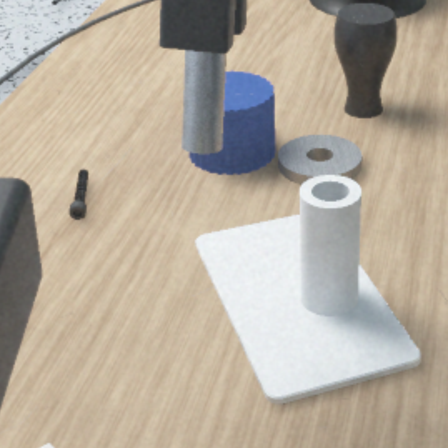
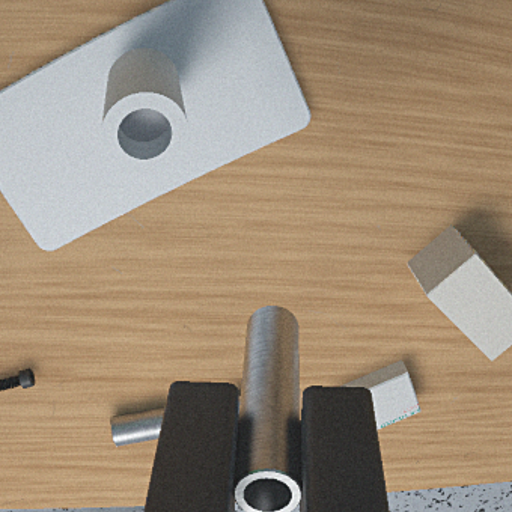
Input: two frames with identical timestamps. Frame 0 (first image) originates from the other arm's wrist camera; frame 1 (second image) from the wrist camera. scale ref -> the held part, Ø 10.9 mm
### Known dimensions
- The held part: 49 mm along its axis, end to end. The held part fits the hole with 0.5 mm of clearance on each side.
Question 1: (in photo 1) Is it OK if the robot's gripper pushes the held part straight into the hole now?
No. Tilt the held part's tail end 5° to the left and 11° toward the viewer, pivoting on its tip. Move the held part 37 mm to the right and 20 mm away from the viewer. Then guide it straight in.
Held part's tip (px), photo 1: [201, 147]
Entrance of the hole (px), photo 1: [330, 191]
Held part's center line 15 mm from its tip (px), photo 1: [204, 94]
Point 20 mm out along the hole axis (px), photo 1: [330, 134]
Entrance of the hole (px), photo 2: [144, 134]
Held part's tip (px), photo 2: [272, 327]
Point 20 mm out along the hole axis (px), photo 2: [146, 170]
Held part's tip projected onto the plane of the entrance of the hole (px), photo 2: [252, 261]
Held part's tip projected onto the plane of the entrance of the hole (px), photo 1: [207, 231]
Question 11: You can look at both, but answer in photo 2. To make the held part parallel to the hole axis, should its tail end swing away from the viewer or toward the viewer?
Away
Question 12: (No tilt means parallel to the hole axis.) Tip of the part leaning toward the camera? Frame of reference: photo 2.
No
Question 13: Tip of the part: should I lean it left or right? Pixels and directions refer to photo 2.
Left.
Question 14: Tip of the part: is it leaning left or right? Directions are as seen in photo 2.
Right.
